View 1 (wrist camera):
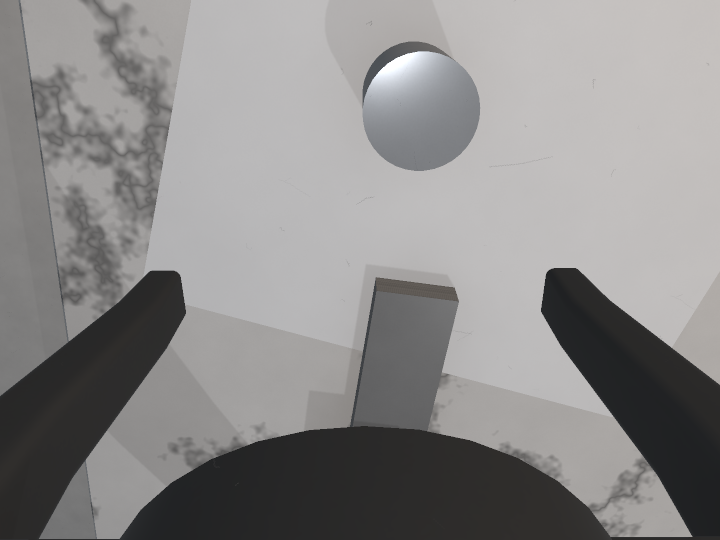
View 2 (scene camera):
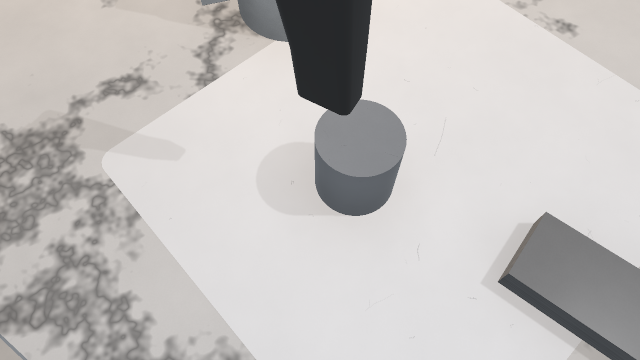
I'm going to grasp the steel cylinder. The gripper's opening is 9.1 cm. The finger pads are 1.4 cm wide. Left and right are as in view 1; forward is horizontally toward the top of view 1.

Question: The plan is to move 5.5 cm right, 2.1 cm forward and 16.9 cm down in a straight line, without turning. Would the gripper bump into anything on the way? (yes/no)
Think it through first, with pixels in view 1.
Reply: Path of the gripper's tip: [363, 293] to [473, 97]
Height above the table: 18.6 cm to 1.7 cm
After 14.9 cm, a finger hits the steel cylinder at [362, 106].
Answer: yes
